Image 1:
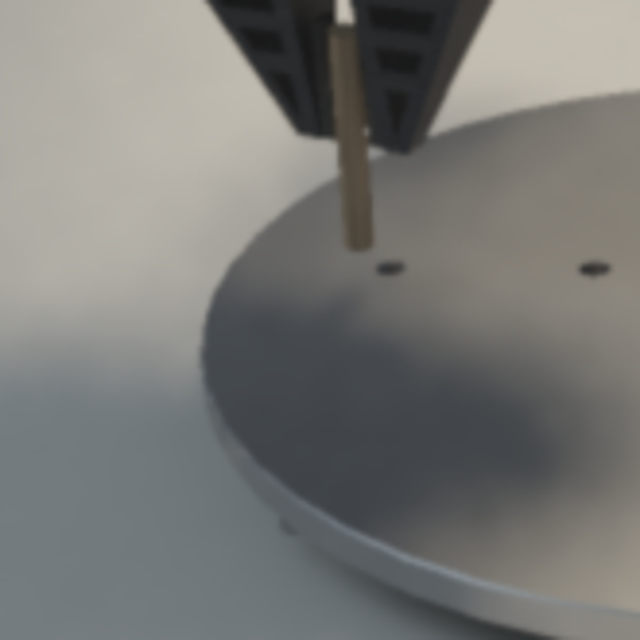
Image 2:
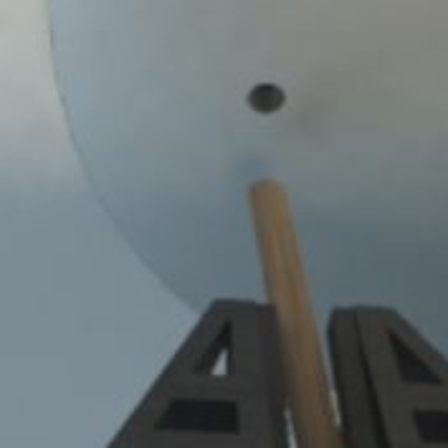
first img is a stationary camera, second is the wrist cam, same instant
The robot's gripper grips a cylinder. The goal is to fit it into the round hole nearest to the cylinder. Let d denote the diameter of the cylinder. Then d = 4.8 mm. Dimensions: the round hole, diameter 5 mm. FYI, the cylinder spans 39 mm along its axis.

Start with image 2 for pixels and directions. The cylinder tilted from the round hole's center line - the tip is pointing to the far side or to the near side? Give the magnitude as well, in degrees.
near side, 7 deg
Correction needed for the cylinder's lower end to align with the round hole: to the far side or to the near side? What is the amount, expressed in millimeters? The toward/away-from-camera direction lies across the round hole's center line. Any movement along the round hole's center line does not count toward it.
near side, 8.4 mm
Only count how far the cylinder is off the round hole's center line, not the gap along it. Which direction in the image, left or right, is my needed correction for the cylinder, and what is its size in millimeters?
Right, 1.5 mm
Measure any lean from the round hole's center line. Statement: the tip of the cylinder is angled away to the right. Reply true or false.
false
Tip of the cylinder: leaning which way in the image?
Left
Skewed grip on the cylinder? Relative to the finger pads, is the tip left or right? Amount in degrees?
left, 6 deg
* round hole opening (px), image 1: [390, 268]
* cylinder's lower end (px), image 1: [359, 243]
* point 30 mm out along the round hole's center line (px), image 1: [373, 95]
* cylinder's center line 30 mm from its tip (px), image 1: [347, 79]
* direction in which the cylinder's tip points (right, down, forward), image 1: [0.10, 0.90, 0.43]
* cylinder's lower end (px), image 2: [264, 191]
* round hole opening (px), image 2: [266, 98]
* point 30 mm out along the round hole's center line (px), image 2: [286, 274]
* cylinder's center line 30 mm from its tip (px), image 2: [311, 412]
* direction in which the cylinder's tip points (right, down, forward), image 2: [-0.09, -0.67, 0.74]
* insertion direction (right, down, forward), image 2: [0.01, -0.58, 0.82]
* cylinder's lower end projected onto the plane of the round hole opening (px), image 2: [260, 148]
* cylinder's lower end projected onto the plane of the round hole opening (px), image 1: [364, 291]
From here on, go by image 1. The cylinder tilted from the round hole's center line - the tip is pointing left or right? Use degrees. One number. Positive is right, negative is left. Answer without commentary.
-2
